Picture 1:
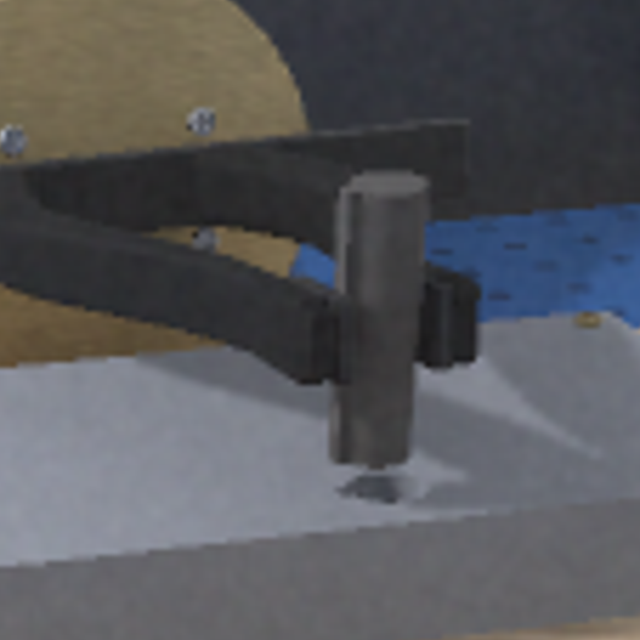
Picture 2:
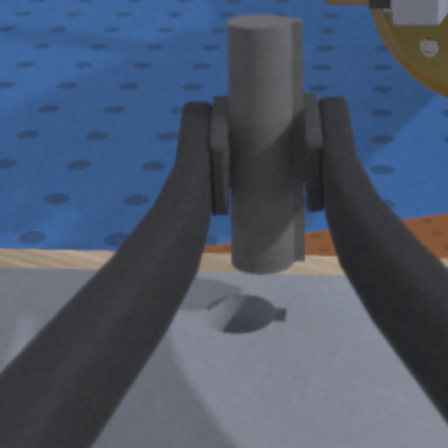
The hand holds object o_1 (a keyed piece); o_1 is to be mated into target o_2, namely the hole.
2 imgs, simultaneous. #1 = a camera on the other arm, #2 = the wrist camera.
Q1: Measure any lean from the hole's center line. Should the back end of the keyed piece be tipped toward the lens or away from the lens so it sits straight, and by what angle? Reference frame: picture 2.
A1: Toward the lens, 4.6°

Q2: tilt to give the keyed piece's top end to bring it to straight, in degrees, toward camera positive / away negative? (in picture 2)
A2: +4.6°

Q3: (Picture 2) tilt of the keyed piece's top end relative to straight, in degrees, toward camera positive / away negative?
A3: -4.6°

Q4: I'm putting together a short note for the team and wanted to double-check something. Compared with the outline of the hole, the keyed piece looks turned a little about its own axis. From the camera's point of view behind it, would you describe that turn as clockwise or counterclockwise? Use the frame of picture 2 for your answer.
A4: Counterclockwise

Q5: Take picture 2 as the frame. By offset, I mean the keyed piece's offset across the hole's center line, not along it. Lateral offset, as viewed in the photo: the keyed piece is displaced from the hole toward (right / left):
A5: Right

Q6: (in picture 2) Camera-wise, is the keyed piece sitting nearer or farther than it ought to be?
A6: farther
